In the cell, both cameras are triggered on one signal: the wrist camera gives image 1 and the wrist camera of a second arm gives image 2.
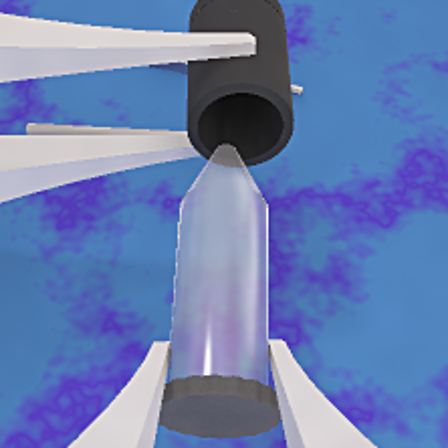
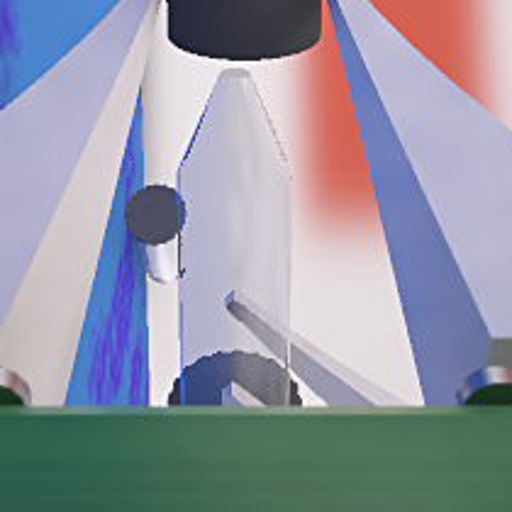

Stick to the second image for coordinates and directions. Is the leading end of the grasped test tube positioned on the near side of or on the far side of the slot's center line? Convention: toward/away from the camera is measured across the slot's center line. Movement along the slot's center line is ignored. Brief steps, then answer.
The second image: tip at (235, 73), slot at (244, 32)
The first image: tip at (226, 152), slot at (240, 128)
Let g be the gap along the axis, d the offset away from the second image's camera, and s the offset to the right in the second image
s ≈ -2.2 mm
In the second image it looks 9.7 mm out along the axis: 0.94 g - 0.33 d = 9.7
In the first image it looks -5.1 mm across the axis (right is positive): 1.0 d + 0.06 s = -5.1
Solving: g = 8.6 mm, d = -5.0 mm
Answer: near side
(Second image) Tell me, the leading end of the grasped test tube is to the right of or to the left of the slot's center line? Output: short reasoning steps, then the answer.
Tip at (235, 73), slot at (244, 32)
Gap along the axis ≈ 8.5 mm
Pushed straight in, it lands at (235, 39)
Its miss has a component of 9.2 px left
Scale that way ≈ 4.18 px/mm
Offset = 9.2 / 4.18 = 2.2 mm
Answer: left
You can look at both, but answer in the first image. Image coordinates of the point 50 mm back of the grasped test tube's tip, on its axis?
(221, 274)
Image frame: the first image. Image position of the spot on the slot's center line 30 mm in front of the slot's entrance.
(242, 196)
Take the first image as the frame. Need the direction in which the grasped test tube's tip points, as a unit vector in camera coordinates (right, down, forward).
[0.03, -0.91, 0.42]
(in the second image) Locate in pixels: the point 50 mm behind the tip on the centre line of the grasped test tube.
(235, 259)
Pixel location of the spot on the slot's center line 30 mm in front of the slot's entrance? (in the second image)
(244, 144)
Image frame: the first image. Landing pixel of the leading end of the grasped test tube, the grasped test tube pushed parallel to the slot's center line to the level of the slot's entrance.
(225, 133)
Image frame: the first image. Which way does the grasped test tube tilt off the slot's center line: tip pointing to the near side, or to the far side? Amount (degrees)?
0°
